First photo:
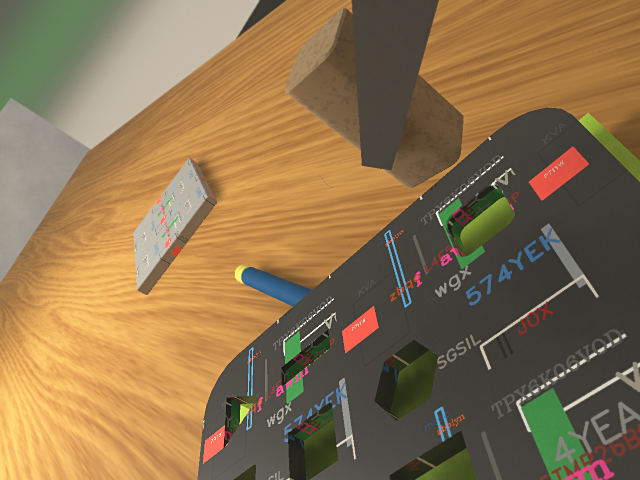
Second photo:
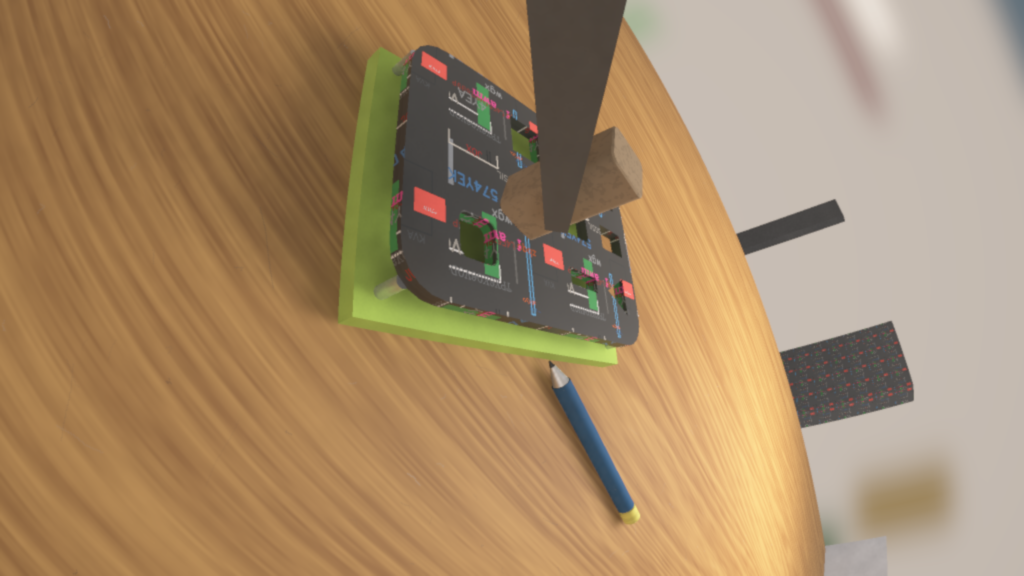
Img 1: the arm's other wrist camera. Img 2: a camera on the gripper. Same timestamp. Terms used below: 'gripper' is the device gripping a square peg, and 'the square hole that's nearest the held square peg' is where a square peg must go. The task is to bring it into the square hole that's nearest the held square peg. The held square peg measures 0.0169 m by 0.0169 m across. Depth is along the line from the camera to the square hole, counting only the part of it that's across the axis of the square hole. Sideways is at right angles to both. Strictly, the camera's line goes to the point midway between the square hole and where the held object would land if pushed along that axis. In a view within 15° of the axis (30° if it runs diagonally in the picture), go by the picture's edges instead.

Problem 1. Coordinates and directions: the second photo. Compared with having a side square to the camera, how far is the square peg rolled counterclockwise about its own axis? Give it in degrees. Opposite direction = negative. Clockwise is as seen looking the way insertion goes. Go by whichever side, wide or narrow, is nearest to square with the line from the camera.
32
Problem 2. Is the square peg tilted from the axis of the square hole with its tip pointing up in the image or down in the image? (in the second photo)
up
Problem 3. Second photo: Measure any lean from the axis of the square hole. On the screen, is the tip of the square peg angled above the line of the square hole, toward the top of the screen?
Yes
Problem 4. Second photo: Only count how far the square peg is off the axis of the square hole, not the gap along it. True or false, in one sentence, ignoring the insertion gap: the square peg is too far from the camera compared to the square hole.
False, it is not too far from the camera.
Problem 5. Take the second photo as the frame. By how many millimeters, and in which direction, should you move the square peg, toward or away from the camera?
4.4 mm away from the camera
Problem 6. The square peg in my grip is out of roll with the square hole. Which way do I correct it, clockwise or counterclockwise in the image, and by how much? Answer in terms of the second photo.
Counterclockwise, by 23°.
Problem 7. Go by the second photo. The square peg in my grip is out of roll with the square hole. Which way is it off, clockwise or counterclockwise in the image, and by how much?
Clockwise, by 23°.
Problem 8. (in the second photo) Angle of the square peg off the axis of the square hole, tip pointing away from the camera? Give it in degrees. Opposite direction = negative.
-1
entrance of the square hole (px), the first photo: [478, 219]
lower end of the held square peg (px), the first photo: [435, 152]
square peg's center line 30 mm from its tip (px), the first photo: [342, 73]
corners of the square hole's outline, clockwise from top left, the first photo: [444, 221], [494, 180], [517, 216], [461, 260]
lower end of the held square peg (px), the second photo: [520, 207]
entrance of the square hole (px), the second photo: [479, 238]
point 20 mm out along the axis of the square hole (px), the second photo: [522, 217]
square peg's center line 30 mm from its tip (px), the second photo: [603, 171]
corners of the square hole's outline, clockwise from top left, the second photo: [460, 208], [494, 223], [497, 267], [461, 254]
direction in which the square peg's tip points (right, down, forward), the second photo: [-0.77, 0.25, 0.59]
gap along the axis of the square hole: 23.6 mm
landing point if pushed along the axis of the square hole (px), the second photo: [467, 233]
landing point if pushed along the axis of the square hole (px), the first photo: [494, 206]
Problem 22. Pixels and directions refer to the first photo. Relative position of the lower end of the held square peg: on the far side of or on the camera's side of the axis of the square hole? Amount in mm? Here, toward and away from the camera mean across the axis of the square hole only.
camera's side, 1.1 mm
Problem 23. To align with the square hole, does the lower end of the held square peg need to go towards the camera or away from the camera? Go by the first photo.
away
